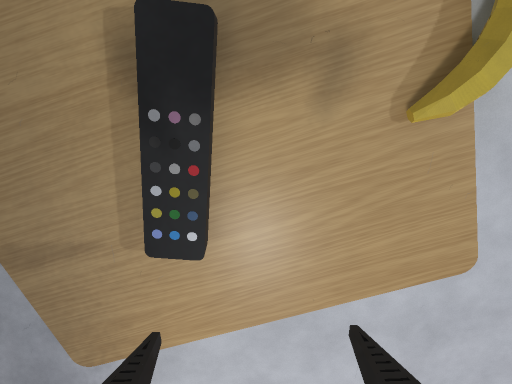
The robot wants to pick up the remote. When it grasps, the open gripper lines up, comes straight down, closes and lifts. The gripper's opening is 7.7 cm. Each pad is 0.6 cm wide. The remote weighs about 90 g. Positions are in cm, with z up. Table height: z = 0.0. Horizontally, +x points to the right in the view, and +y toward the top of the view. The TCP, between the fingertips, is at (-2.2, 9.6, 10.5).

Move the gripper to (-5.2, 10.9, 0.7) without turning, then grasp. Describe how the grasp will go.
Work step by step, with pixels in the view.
Open fingertips: (155, 208) and (265, 205)
Their height above the table: 0.7 cm
Way in: a finger hits the remote at (152, 217).
Answer: A finger hits the remote on the way in.

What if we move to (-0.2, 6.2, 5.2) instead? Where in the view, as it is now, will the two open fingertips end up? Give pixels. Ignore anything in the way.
(225, 305) and (348, 301)

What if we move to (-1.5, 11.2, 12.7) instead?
(159, 355) and (400, 346)

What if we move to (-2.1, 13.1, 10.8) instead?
(150, 269) and (366, 262)

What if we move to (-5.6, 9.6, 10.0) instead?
(82, 329) and (265, 322)
